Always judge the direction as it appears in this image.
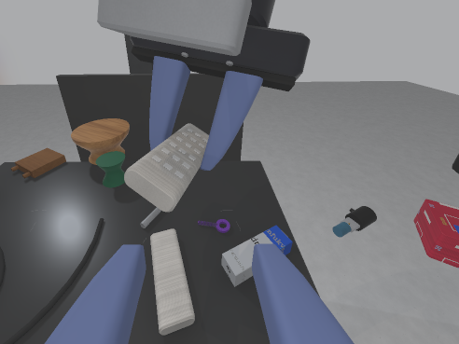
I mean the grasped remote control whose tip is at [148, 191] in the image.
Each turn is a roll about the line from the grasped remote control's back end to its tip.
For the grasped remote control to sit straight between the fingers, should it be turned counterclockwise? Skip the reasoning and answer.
Yes
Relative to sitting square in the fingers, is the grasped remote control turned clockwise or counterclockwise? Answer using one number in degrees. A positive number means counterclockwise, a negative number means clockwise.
-19.8
